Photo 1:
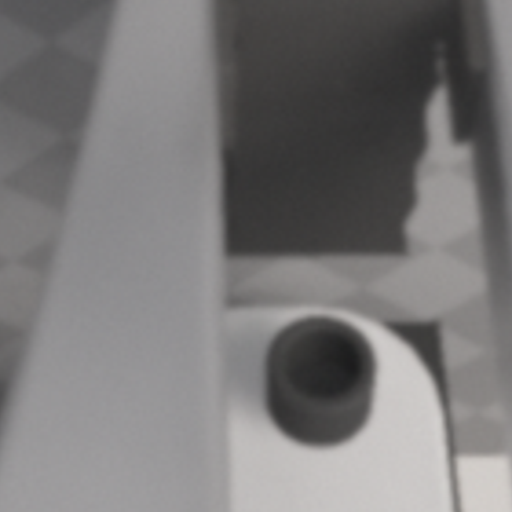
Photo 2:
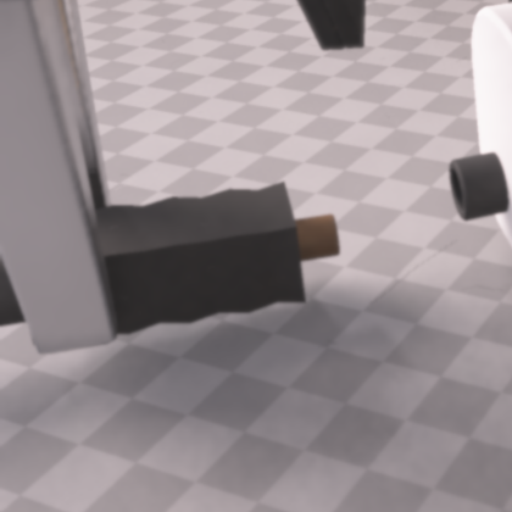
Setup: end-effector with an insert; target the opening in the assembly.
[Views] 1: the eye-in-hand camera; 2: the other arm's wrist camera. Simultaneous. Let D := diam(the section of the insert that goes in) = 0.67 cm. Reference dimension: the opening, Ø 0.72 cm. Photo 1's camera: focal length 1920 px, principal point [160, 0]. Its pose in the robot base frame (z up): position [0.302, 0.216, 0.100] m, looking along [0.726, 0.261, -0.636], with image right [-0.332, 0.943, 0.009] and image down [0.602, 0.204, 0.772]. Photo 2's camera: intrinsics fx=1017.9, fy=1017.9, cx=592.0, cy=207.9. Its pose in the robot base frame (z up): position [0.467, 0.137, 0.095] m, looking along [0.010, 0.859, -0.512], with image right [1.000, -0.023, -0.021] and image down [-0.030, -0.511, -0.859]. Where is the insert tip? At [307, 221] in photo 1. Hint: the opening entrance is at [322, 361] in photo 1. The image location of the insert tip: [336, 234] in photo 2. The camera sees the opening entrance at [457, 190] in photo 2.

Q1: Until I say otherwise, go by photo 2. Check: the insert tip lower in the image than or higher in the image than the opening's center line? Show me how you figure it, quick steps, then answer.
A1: Tip at [336, 234], opening at [457, 190]
Gap along the axis ≈ 20.4 mm
Pushed straight in, it lands at [461, 207]
Its miss has a component of 17.1 px down in the image
Scale that way ≈ 6.09 px/mm
Offset = 17.1 / 6.09 = 2.8 mm
Answer: Lower
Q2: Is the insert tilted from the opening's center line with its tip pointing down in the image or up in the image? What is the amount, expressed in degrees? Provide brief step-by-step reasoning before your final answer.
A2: Tip at [336, 234]
30 mm back along its center line: [130, 266]
If it were straight, that would be at [133, 278]
The difference has a component of 12.0 px up in the image
At about 6.75 px/mm, that's 12.0 / 6.75 = 1.8 mm
Its back end leans asin(1.8 / 30) = 3° that way, so its tip points down in the image
Answer: Down, 3°
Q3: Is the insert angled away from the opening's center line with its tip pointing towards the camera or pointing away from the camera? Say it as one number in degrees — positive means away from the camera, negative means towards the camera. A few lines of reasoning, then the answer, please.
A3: If it were straight, the insert would be seen about 86° from end-on
It's seen about 85° from end-on
Its back end leans 86 - 85 = 1° towards the camera, so its tip points away from the camera
Answer: 1
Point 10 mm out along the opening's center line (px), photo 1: [326, 305]
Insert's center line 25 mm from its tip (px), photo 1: [324, 55]
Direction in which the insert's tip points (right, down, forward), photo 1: [0.01, 0.59, 0.81]
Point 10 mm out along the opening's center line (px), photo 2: [397, 203]
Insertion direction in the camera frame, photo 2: [0.93, -0.21, 0.31]
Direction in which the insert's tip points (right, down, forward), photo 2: [0.93, -0.15, 0.33]
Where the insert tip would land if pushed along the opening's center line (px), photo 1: [300, 341]
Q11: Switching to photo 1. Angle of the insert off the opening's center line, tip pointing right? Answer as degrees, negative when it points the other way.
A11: -1
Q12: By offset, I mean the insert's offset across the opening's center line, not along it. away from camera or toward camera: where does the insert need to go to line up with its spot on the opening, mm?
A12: toward camera, 1.9 mm
